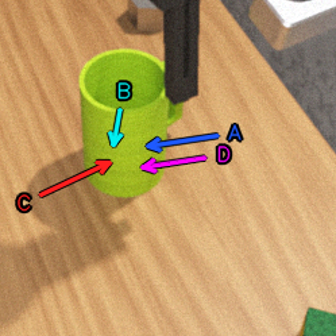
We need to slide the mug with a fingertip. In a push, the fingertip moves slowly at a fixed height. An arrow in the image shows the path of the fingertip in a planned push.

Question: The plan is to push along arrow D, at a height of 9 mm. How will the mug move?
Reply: It slides, and turns clockwise by about 20° (seen from above).
